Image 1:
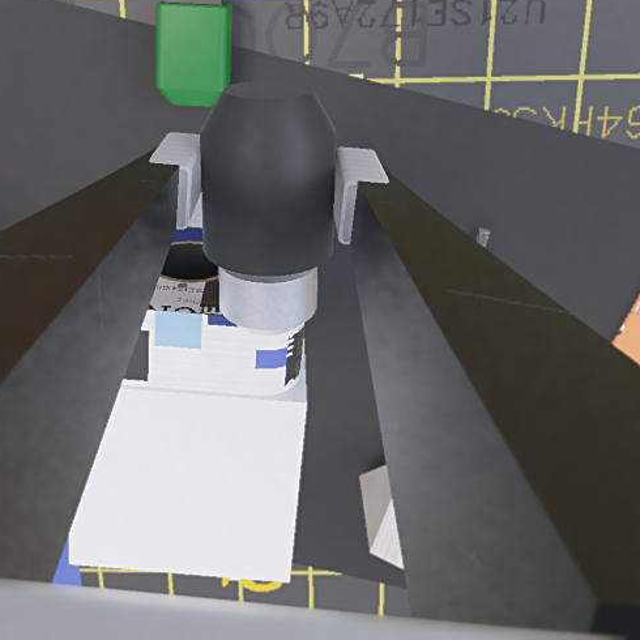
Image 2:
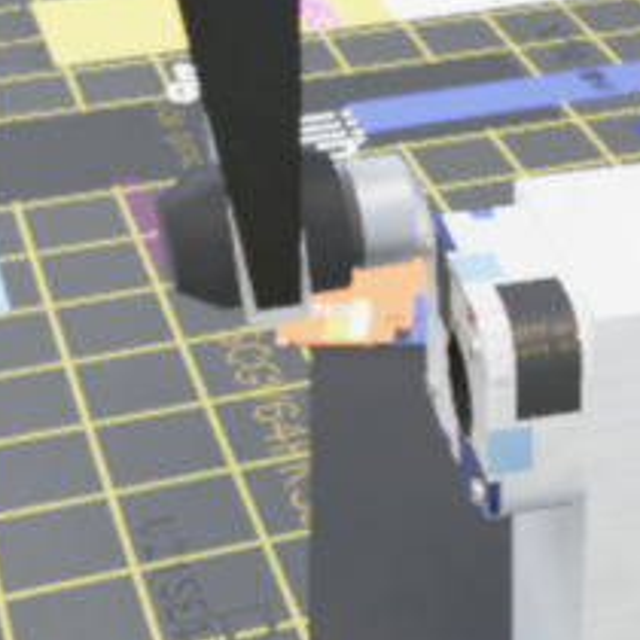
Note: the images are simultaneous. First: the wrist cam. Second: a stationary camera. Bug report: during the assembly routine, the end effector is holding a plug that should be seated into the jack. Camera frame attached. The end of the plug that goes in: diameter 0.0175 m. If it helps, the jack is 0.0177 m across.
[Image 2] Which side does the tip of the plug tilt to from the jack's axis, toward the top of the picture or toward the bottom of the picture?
Up
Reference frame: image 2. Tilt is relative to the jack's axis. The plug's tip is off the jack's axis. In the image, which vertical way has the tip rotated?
Up
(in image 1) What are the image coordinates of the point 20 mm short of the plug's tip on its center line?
(268, 213)
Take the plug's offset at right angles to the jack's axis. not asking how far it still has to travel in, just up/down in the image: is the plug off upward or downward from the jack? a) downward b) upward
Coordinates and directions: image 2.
b
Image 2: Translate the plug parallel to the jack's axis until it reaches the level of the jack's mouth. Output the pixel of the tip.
(431, 204)
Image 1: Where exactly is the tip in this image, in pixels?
(268, 316)
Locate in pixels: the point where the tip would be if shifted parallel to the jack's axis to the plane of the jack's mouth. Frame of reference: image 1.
(267, 327)
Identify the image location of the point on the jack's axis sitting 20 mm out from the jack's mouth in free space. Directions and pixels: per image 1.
(193, 174)
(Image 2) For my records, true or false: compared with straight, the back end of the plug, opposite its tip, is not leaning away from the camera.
True
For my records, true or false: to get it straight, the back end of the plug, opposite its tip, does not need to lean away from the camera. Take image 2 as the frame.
False
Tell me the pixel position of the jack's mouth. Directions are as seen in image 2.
(459, 385)
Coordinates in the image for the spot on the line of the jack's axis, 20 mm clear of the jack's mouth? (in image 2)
(342, 401)
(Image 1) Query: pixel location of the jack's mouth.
(190, 260)
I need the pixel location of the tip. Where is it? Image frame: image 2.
(417, 206)
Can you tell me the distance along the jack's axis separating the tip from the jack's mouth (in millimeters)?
2.3
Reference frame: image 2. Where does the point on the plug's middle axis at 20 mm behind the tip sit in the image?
(299, 224)
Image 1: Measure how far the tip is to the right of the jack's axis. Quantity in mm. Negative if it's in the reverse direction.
+15.9
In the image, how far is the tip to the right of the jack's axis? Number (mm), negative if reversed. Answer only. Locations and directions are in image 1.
+15.9
